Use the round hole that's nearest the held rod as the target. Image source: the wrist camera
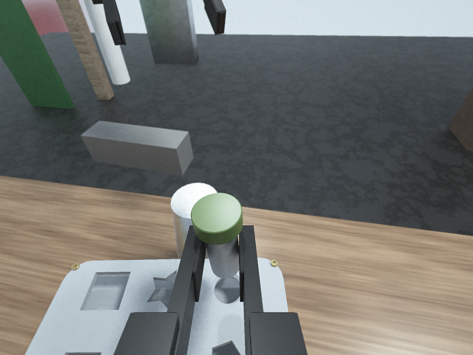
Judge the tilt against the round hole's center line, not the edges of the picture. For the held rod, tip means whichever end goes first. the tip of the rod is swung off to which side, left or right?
right
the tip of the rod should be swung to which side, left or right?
left
